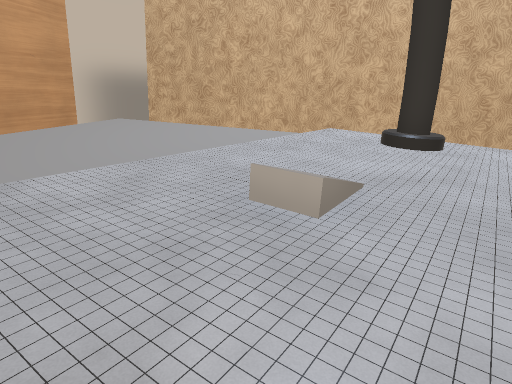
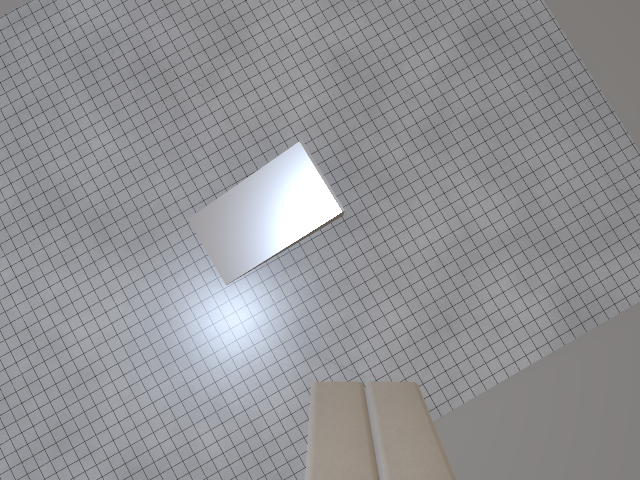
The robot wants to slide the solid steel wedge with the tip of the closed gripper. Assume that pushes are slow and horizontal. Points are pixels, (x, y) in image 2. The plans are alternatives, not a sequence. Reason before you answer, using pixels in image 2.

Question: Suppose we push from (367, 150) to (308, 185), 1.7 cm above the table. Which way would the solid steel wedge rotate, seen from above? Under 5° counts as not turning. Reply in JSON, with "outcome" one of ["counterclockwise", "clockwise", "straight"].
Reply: Center of mass: (279, 206)
Looking along the push, its line passes 0.1 cm right of the center of mass.
That leaves almost no lever to turn it.
Answer: {"outcome": "straight"}

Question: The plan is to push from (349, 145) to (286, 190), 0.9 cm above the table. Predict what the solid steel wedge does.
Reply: Center of mass: (279, 206)
Looking along the push, its line passes 0.7 cm right of the center of mass.
Pushing on the right turns it counterclockwise.
Answer: It slides, and turns counterclockwise by about 15° (seen from above).
